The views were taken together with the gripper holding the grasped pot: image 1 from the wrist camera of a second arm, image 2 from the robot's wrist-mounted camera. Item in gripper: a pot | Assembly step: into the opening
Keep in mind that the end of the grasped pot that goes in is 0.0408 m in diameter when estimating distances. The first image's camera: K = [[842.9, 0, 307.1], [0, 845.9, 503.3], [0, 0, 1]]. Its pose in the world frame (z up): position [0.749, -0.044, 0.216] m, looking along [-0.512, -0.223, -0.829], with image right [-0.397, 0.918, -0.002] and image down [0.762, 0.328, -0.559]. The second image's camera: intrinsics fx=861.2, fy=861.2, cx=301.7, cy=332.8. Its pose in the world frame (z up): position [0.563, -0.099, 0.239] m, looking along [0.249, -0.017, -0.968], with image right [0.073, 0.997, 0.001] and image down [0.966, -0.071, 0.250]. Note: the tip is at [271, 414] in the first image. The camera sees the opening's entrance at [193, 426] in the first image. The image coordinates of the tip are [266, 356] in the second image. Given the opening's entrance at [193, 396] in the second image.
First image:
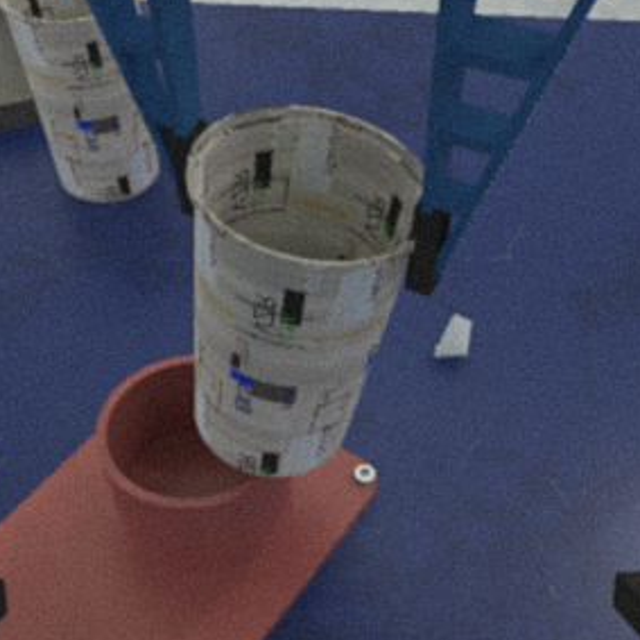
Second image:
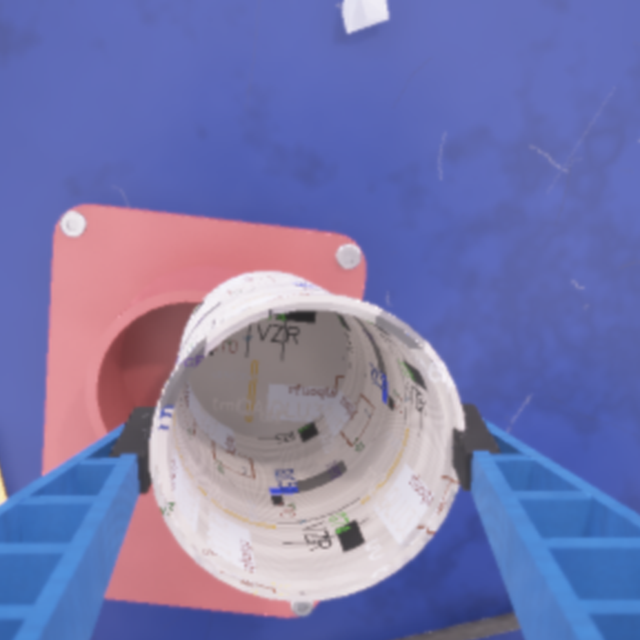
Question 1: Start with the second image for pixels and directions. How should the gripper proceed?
Swing the pot's tail end 6 degrees to the left and 6 degrees away from the viewer, pivoting on its tip. Move the pot 14.6 mm to the left and 15.5 mm away from the viewer. Then guide it straight in.
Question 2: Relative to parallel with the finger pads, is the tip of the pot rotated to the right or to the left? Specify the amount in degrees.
Left, 8 degrees
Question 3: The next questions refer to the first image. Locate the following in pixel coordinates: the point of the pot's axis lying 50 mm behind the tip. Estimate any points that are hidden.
[297, 269]
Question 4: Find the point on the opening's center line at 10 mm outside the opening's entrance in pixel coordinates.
[189, 402]
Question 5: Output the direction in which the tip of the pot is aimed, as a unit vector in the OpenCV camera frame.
[-0.15, 0.55, 0.82]
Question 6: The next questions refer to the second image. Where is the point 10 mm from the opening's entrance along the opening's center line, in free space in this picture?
[188, 409]
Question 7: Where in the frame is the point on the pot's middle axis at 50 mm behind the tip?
[293, 413]
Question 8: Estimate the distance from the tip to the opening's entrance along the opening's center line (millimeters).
3.2 mm
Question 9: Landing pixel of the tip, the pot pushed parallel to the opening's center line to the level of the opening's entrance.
[267, 352]
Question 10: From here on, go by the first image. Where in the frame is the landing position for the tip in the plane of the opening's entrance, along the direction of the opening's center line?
[272, 422]
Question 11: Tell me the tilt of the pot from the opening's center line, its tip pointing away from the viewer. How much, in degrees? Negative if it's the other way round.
1
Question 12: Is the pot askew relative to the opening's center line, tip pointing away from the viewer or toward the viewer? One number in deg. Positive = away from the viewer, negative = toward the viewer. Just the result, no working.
1
